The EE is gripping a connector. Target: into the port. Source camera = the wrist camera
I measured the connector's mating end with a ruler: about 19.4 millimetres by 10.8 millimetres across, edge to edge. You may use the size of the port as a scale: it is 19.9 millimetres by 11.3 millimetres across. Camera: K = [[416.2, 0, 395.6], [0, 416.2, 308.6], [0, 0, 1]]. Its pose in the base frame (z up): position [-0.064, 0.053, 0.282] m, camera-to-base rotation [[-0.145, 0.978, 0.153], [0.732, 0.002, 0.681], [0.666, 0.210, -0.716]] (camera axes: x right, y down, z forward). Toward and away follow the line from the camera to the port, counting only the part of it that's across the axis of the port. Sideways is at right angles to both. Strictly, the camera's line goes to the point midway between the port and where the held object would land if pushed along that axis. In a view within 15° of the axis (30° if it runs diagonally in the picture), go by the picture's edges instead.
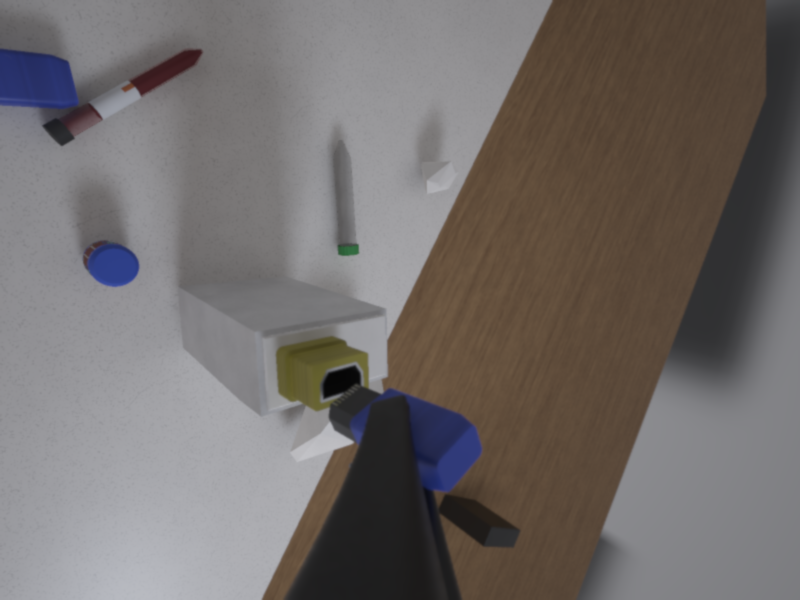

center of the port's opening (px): [342, 380]
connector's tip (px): [347, 404]
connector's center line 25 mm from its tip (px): [388, 423]
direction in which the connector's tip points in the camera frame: [-0.66, -0.10, 0.74]
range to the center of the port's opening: 18.1 cm
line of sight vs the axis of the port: 39.2°
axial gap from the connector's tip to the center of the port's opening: 12.0 mm
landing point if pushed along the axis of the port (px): [331, 395]
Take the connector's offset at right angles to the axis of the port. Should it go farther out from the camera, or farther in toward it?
Farther out from the camera, 1.9 mm.
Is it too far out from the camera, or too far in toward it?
Too far in toward the camera, 1.9 mm.
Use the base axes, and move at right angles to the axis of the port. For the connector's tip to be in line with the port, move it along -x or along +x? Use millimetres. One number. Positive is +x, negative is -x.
-5.6
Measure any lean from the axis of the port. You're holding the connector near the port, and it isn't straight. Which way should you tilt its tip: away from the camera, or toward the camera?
toward
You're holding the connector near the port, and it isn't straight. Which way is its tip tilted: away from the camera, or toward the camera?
away
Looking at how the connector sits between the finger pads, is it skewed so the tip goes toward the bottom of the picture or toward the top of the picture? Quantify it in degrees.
0.0°
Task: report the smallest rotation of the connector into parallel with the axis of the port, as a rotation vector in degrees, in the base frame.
[-1, 2, 0]
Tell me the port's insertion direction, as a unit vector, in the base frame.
[0.07, 0.01, -1.00]
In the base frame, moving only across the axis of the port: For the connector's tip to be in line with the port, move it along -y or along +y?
+y
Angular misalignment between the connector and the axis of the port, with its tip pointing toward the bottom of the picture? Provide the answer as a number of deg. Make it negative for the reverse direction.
1.5
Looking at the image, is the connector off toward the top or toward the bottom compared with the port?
It's off toward the bottom of the image.
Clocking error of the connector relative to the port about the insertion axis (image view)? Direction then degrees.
CCW 21.0 deg
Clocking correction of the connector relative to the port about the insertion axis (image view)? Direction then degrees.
CW 21.0 deg
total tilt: 2.2°
